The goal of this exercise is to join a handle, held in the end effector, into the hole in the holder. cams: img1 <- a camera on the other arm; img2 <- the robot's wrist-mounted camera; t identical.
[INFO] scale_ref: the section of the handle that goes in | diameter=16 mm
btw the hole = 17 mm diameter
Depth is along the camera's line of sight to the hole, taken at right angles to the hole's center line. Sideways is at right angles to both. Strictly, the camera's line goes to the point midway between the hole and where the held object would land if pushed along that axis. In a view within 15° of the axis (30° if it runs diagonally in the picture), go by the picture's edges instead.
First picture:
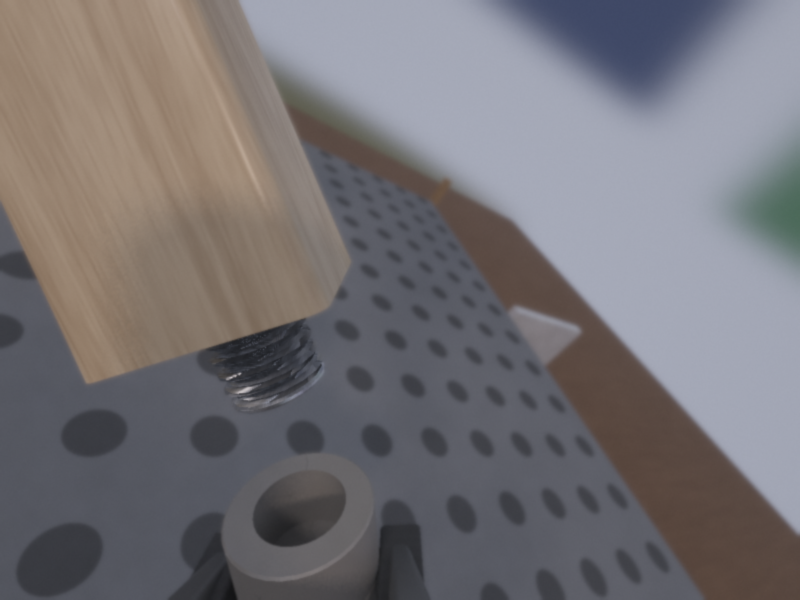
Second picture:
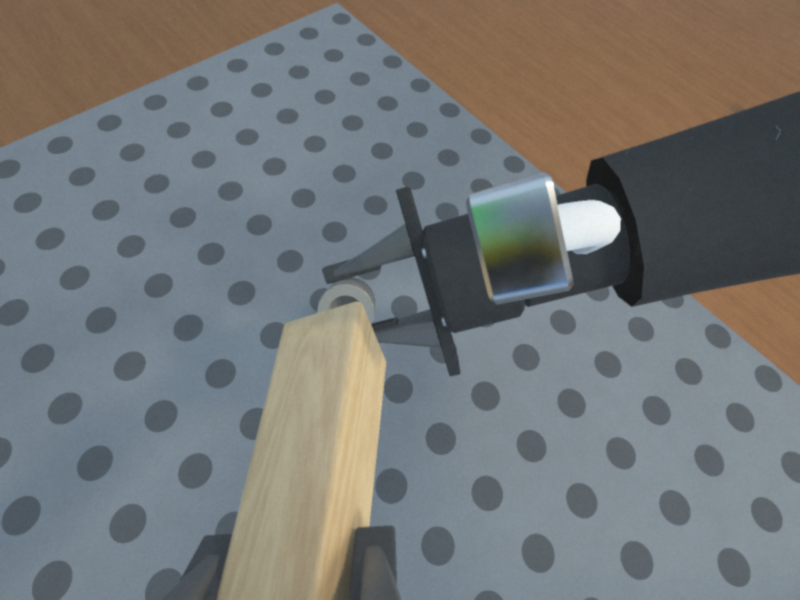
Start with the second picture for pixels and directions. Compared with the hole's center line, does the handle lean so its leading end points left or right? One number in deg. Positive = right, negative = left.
-6

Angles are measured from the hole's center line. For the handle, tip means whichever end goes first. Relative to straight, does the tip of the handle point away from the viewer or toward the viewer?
toward

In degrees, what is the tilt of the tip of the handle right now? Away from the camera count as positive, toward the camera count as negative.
-14°

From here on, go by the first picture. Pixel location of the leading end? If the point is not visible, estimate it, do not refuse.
(281, 386)

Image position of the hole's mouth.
(300, 504)

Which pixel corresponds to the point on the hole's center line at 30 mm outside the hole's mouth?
(275, 363)

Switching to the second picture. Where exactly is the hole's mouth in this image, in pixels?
(345, 312)

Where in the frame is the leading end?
(339, 326)

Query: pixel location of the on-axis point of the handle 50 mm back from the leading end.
(325, 411)

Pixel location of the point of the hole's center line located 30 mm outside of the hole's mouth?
(338, 330)

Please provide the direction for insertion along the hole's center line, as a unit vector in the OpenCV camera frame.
[-0.04, -0.21, 0.98]

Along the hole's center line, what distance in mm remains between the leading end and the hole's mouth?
25.8 mm

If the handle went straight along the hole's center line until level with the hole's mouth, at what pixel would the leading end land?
(345, 311)

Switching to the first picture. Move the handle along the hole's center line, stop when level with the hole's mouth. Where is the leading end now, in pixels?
(302, 504)
